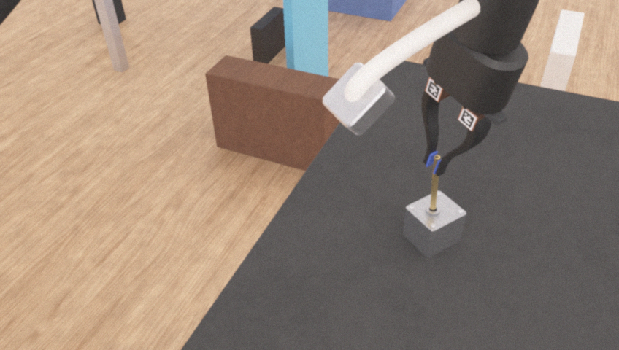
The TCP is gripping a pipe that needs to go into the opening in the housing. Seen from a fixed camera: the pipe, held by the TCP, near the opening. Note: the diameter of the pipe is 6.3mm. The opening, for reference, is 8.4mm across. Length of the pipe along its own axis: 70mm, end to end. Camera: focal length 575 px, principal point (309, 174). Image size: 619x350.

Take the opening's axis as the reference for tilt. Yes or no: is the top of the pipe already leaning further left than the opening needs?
yes
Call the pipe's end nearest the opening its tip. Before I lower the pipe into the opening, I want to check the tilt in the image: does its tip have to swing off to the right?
No
